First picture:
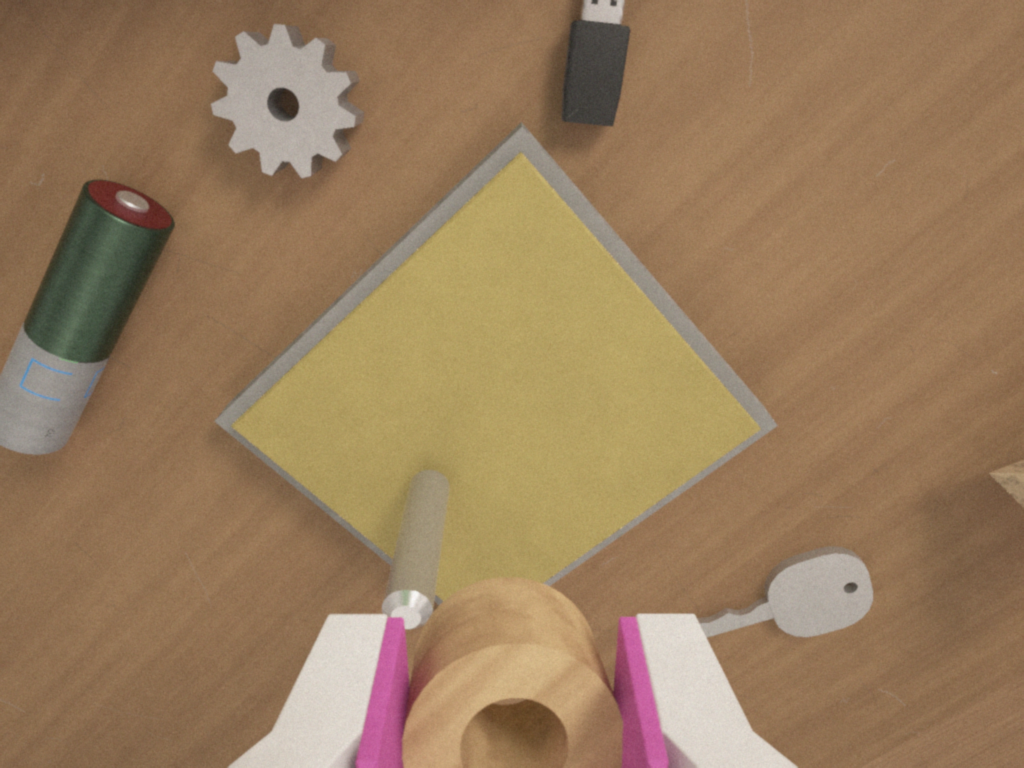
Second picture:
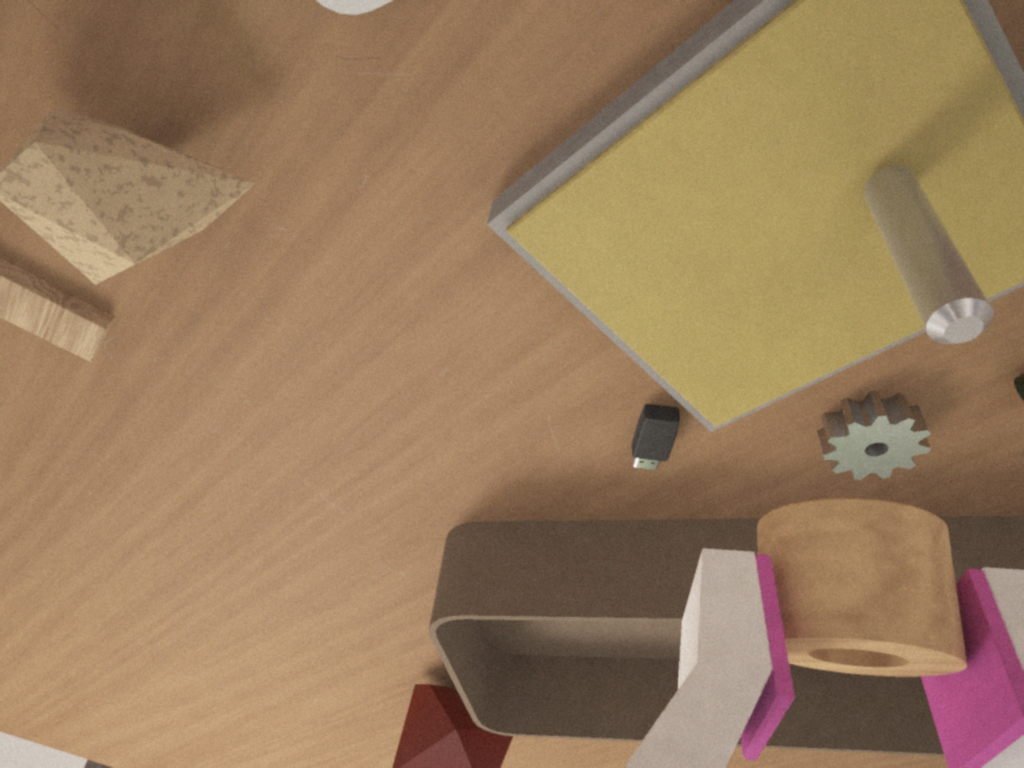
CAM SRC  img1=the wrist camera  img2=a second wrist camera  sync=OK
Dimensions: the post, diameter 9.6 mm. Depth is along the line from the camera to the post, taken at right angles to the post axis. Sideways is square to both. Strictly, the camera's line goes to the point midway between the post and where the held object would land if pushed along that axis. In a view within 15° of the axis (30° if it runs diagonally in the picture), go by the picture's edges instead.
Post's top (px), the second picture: [963, 329]

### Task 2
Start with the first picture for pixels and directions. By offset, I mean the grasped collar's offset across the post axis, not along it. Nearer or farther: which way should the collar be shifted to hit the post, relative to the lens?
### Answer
Farther

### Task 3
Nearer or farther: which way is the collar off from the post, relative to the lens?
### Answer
Nearer
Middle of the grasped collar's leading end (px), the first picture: [505, 663]
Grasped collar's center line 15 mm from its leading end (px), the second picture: [855, 630]
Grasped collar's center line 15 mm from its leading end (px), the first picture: [512, 728]

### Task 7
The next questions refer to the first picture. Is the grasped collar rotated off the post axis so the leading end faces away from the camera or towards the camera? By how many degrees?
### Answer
Away, 17 deg
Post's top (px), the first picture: [405, 617]
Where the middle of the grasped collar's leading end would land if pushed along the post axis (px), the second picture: [813, 398]
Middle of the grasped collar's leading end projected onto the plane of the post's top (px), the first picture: [506, 543]

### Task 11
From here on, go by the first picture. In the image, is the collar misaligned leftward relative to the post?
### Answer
No
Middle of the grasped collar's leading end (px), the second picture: [848, 528]
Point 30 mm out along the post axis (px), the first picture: [379, 762]
